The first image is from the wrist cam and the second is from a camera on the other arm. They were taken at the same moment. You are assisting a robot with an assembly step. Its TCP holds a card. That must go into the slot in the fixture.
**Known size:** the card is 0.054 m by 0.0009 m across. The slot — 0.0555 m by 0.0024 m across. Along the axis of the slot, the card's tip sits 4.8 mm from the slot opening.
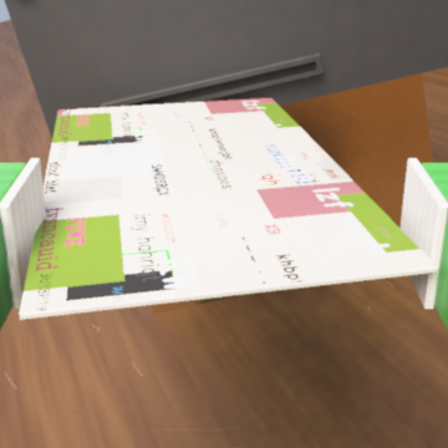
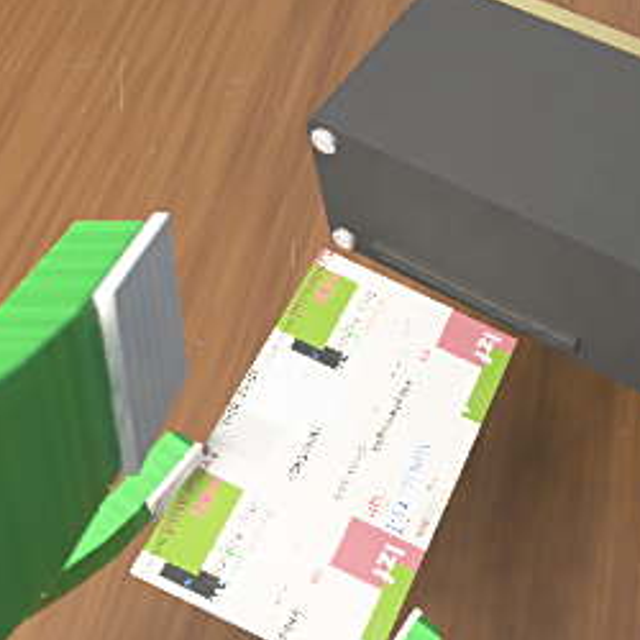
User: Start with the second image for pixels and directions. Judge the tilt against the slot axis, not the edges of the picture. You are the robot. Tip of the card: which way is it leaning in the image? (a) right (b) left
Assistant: b
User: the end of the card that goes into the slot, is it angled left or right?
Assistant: left
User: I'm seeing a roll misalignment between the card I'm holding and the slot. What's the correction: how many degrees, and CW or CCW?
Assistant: 12.5° CCW
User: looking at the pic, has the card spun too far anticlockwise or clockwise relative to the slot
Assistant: clockwise
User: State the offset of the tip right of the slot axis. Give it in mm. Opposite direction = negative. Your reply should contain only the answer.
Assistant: -11.1
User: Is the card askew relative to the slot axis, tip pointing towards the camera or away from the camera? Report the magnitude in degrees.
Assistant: Away, 2.8 degrees
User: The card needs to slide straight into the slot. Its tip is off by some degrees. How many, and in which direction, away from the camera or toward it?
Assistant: 2.8 degrees, away from the camera.
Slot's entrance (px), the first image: [212, 89]
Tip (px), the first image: [168, 105]
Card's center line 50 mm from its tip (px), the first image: [198, 182]
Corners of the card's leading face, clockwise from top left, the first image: [64, 109], [266, 98], [266, 101], [64, 113]
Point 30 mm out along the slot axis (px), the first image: [218, 129]
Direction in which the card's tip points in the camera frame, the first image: [-0.19, -0.30, 0.93]
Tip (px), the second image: [419, 294]
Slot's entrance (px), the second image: [469, 299]
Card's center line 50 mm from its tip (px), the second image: [327, 472]
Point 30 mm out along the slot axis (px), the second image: [405, 396]
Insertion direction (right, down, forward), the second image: [0.49, -0.69, 0.54]
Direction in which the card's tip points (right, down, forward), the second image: [0.36, -0.73, 0.58]
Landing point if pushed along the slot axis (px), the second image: [429, 279]
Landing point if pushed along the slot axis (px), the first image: [168, 99]
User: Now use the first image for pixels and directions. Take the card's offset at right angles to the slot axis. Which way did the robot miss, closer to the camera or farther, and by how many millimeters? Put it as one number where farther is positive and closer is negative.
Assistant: +2.4 mm
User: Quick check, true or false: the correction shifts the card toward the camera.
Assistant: True
